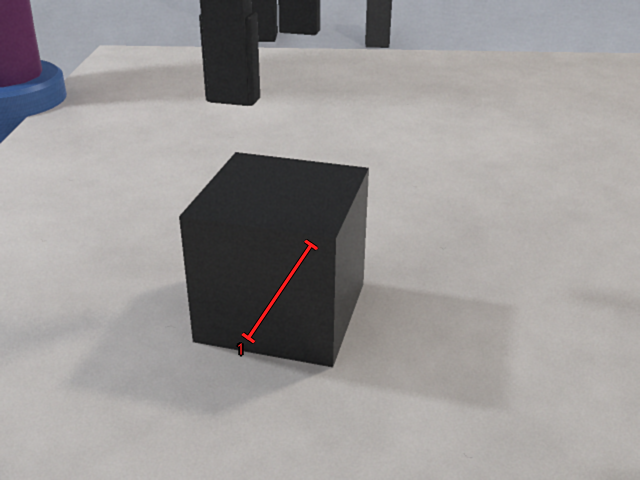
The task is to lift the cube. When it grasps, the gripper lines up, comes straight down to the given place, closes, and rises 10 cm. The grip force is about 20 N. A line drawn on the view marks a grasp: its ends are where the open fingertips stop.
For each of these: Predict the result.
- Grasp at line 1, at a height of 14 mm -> It's held firmly, and lifts cleanly.
